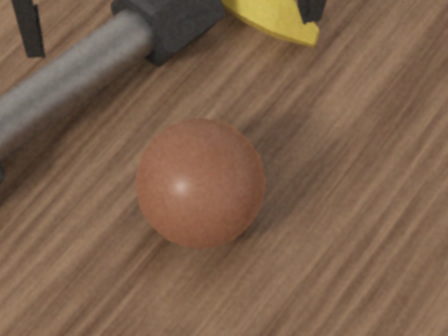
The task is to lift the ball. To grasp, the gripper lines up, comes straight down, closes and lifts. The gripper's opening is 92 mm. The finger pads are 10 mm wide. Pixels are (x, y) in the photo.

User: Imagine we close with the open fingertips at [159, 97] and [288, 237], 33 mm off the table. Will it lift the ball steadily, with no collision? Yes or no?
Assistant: Yes
